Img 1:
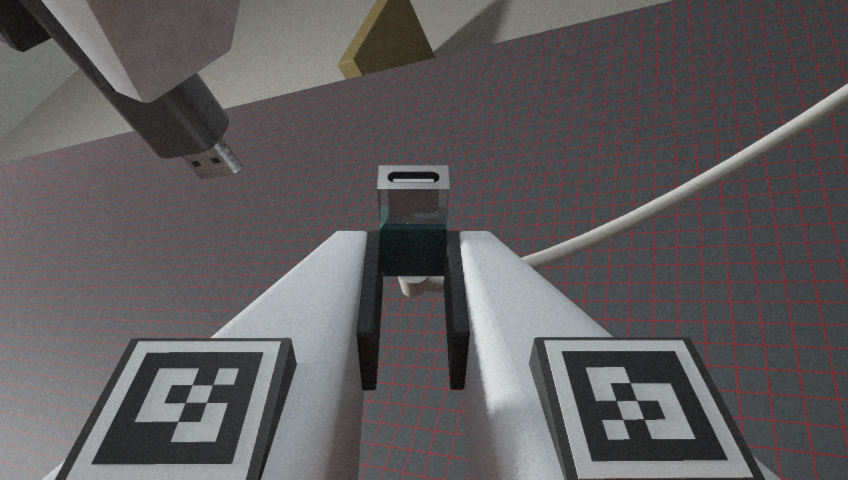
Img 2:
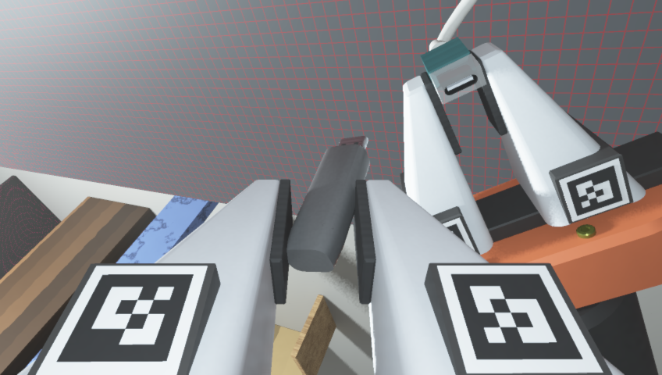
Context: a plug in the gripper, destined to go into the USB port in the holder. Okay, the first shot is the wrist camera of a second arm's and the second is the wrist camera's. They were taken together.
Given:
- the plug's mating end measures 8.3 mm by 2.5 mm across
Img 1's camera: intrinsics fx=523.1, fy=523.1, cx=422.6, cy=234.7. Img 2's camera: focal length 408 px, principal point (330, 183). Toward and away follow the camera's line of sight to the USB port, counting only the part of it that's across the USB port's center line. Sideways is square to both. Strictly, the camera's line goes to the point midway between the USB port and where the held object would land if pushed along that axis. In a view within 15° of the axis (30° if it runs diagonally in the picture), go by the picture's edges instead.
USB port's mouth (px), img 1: (413, 176)
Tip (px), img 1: (221, 172)
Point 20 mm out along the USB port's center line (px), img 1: (413, 64)
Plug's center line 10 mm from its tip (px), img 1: (182, 122)
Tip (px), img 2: (354, 140)
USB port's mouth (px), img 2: (460, 85)
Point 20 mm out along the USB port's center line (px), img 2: (484, 122)
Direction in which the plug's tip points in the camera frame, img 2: [0.28, -0.69, 0.67]
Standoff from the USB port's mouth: 1.4 mm
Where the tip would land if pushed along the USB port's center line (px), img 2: (354, 137)
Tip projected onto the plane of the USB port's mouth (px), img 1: (223, 178)
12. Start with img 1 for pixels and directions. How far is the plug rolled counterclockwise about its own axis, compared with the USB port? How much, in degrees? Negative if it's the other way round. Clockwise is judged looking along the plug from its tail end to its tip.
-9
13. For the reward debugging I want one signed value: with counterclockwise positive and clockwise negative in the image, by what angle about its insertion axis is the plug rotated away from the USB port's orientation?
-9°
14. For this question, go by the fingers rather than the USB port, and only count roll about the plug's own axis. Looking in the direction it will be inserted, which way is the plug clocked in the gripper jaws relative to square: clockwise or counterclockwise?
Counterclockwise
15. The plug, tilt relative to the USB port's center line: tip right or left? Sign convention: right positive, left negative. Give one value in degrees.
18
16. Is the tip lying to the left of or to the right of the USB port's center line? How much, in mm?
Left, 30.0 mm
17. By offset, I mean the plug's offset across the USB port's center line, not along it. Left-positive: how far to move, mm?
-30.0 mm
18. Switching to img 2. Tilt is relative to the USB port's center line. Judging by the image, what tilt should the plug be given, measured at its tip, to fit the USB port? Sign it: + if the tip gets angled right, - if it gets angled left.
-18°
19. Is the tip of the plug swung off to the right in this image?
Yes.
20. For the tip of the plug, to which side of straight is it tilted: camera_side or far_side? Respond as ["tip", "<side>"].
["tip", "camera_side"]
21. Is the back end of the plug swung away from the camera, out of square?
Yes
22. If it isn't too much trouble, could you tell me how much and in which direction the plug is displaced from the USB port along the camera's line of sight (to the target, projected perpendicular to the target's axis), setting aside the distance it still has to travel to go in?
4.7 mm away from the camera
